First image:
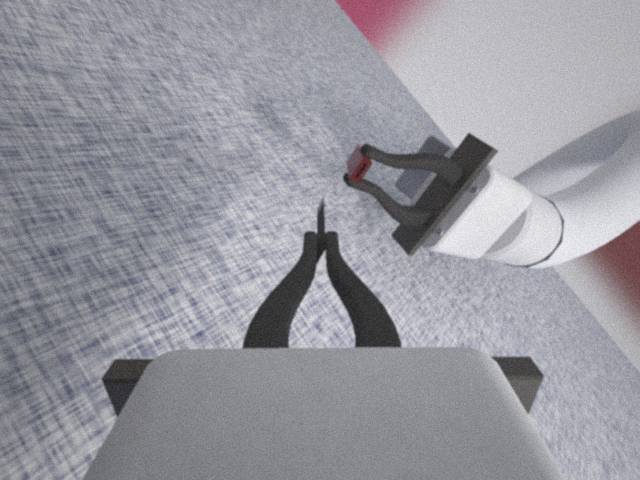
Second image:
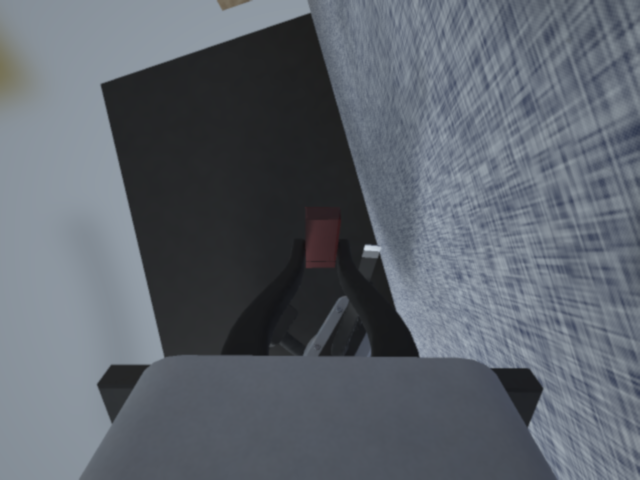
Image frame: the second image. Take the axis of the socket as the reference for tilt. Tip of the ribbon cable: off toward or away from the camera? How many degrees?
Away, 1.6°
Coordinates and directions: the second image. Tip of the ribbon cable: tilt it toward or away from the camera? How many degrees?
Toward, 1.6°
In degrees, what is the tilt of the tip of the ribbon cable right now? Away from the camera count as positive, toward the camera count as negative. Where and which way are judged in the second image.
+1.6°
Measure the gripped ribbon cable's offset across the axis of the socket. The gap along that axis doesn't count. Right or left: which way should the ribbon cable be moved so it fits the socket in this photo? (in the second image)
left
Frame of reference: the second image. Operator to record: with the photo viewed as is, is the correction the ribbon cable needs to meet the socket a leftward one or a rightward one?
Leftward
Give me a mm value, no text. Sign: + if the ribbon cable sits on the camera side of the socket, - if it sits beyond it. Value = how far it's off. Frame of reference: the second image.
-13.9
